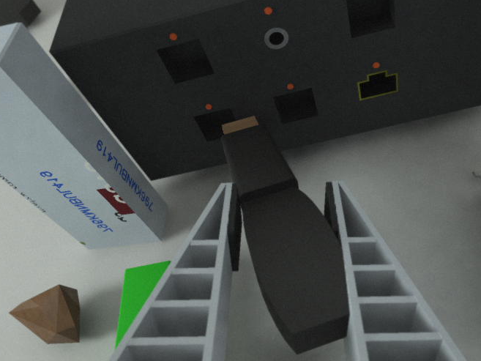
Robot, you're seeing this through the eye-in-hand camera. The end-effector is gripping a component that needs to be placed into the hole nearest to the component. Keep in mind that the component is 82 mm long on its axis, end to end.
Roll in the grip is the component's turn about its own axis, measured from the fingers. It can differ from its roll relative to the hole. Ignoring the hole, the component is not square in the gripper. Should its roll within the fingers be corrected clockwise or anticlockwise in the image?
Clockwise

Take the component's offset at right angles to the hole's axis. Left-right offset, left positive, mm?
-7.8 mm

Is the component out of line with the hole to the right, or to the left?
right

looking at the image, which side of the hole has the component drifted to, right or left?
right

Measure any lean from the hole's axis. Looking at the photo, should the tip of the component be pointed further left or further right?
It should be pointed further right.

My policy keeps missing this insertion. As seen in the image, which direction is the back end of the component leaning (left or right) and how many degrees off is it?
Right, 11.3 degrees

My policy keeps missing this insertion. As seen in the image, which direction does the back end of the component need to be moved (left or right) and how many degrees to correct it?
Left, 11.3 degrees

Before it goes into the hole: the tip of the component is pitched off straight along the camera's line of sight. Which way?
Away from the lens

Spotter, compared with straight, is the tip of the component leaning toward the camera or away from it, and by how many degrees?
Away from the camera, 12.4°

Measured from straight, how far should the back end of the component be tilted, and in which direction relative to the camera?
12.4°, away from the camera

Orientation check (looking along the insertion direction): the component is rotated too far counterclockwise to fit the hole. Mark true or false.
False

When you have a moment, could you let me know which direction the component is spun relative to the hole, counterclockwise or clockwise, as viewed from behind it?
Clockwise
